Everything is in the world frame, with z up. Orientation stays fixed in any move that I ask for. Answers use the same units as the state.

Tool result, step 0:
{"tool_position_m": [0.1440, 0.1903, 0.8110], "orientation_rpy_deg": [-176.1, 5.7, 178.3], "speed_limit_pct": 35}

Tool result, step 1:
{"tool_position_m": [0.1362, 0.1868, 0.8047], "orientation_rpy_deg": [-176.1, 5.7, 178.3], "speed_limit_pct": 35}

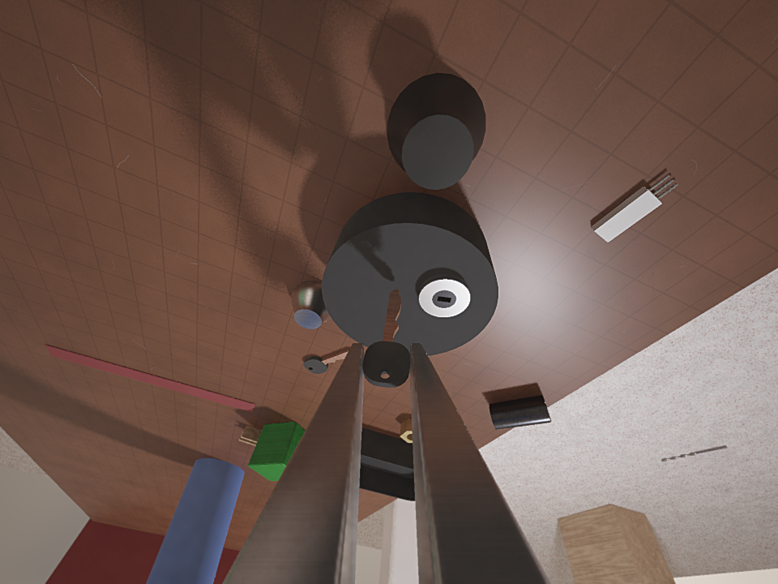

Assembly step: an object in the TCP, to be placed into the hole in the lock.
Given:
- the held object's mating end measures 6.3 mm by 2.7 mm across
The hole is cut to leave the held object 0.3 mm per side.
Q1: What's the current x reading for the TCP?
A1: 0.1362
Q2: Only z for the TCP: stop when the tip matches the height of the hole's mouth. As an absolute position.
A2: [0.1362, 0.1868, 0.8044]
